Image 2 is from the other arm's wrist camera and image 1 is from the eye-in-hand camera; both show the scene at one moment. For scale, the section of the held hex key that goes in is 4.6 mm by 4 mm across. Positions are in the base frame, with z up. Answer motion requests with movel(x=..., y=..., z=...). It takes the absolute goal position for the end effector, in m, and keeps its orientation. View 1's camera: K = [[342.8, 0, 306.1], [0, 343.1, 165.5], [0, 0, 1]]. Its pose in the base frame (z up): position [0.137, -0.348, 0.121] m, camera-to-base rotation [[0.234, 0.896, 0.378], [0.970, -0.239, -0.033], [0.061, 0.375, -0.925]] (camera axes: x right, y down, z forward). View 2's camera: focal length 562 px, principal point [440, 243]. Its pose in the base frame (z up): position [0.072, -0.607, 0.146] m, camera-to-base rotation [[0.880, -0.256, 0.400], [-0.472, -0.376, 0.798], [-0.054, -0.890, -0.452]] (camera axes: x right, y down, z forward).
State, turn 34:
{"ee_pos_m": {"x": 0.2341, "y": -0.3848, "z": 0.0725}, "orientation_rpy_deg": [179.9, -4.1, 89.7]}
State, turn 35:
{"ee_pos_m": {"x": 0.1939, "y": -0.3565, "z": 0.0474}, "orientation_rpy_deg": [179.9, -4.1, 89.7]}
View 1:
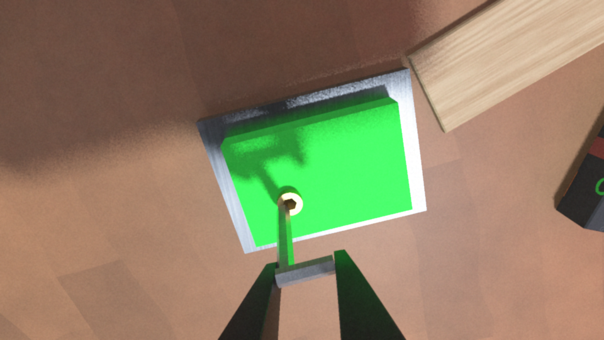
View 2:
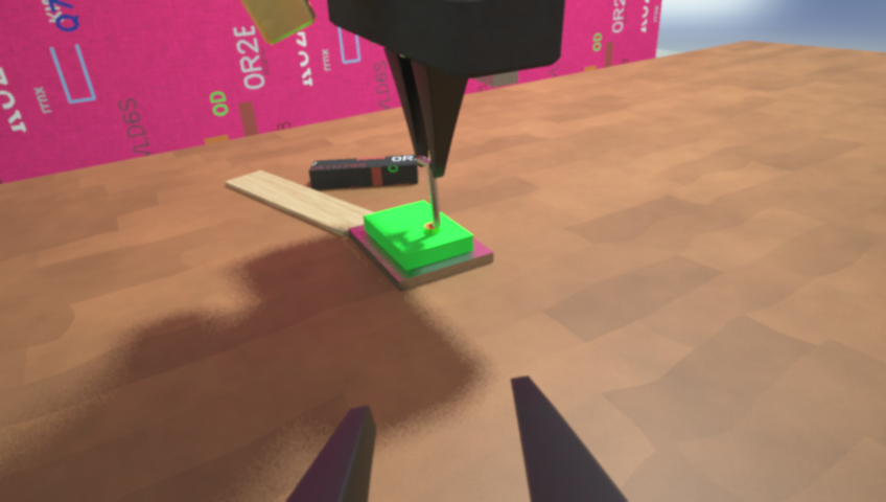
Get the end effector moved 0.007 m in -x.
movel(x=0.1869, y=-0.3565, z=0.0474)

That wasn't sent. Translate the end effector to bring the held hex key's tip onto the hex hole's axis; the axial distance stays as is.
movel(x=0.1925, y=-0.3537, z=0.0474)
